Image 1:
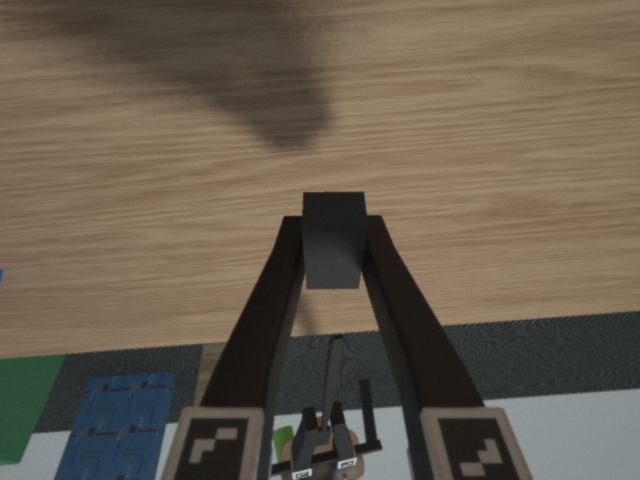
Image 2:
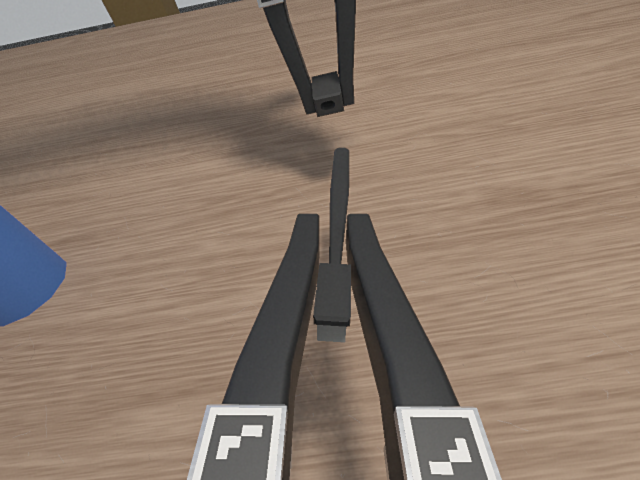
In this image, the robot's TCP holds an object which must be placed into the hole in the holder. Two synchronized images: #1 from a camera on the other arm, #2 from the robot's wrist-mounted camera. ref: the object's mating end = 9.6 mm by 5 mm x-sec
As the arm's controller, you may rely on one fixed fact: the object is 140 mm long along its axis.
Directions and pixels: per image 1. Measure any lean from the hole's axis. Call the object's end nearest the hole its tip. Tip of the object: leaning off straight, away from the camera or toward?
Away
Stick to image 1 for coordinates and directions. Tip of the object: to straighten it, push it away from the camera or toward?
Toward
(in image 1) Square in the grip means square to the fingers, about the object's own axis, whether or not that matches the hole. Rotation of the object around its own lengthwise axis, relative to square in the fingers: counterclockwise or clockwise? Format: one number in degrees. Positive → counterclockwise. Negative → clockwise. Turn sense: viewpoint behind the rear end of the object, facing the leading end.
0
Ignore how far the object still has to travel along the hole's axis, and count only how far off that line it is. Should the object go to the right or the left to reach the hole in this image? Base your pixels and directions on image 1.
The left
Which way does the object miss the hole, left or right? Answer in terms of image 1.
right
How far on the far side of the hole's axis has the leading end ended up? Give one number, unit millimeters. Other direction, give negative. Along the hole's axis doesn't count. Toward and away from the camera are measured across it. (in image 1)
+0.7
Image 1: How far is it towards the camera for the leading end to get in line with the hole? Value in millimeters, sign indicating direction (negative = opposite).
+0.7
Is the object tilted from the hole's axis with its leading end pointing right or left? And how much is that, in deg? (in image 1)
right, 3°
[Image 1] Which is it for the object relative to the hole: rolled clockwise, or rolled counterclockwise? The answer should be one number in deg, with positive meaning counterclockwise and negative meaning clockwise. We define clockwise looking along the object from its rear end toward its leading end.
-12
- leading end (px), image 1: [338, 336]
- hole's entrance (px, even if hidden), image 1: [330, 276]
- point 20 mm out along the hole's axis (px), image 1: [329, 299]
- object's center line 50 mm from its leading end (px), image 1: [330, 384]
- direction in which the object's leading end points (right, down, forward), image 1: [0.06, -0.80, -0.59]
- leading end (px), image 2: [342, 149]
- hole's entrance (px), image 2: [327, 105]
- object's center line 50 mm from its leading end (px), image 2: [339, 185]
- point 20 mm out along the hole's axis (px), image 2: [329, 118]
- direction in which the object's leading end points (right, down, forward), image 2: [0.08, -0.58, 0.81]
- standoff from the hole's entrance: 62.5 mm
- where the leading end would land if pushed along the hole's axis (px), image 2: [334, 104]
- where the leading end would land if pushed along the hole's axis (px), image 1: [342, 275]
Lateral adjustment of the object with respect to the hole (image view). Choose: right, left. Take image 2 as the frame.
Left
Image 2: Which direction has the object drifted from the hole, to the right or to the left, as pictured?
It has drifted to the right.
